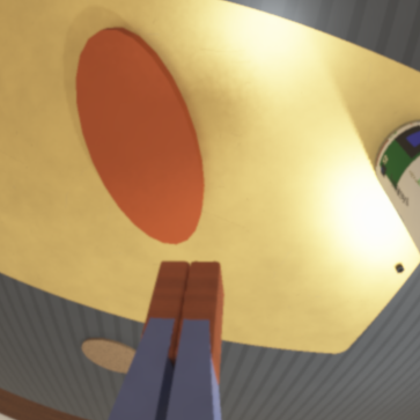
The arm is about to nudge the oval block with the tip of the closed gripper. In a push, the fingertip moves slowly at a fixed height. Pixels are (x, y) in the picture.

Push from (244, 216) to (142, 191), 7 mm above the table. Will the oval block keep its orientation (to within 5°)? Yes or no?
No
